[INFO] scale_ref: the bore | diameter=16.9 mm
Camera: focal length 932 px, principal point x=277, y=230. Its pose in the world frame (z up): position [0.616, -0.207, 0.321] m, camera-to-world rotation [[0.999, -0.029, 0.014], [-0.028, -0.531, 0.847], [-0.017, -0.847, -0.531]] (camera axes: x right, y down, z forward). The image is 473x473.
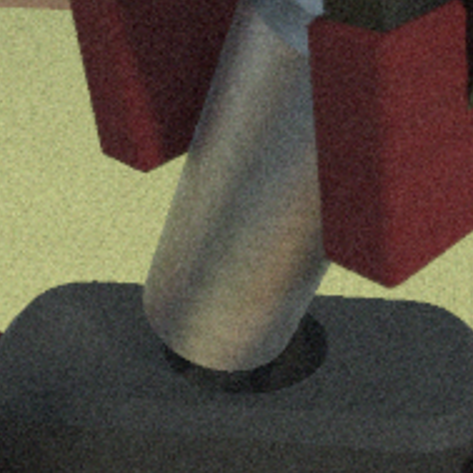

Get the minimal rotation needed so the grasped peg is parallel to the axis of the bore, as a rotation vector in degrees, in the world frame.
[-18, -18, 2]
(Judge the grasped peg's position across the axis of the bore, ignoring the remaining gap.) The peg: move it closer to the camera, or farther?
Farther
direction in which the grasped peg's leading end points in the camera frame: [-0.31, 0.66, 0.69]
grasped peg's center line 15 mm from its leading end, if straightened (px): x=208, y=175
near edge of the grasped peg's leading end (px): x=210, y=364
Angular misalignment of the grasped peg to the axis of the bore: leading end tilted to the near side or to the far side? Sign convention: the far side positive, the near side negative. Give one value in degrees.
19
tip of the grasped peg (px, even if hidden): x=215, y=316
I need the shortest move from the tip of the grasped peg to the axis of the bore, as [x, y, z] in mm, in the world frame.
[2.9, 2.4, -0.2]
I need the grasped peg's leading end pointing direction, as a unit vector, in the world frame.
[-0.31, 0.24, -0.92]
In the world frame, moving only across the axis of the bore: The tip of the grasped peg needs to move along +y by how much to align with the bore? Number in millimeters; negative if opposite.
2
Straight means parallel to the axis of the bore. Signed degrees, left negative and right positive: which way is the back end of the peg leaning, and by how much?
+17°
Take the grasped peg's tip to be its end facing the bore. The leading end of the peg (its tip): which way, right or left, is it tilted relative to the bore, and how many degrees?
Left, 17°
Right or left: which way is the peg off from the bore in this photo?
It's off to the left.
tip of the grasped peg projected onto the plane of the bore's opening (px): x=217, y=357
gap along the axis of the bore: 5 mm
